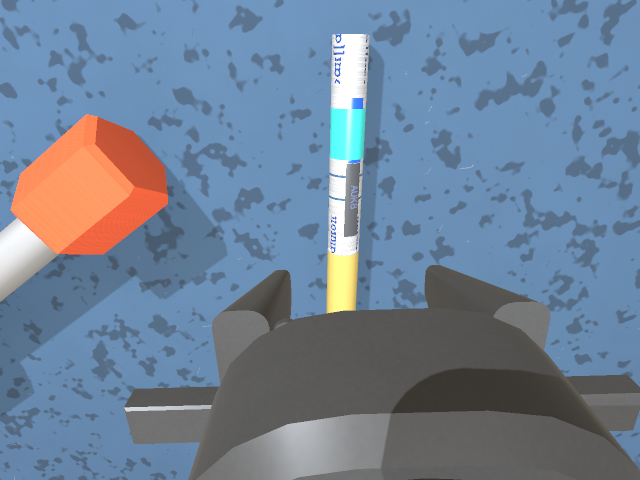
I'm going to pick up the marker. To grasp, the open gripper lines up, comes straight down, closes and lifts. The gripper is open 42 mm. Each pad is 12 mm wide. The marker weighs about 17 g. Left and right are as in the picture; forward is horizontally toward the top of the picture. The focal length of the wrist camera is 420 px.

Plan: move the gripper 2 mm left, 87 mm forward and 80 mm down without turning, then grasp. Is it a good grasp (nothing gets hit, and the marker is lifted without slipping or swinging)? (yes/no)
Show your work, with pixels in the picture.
Open fingertips: [293, 5] and [394, 1]
Their height above the table: 10 mm
Way in: clear.
Between the pads: nothing. They close 6 mm to the side of it.
Answer: no
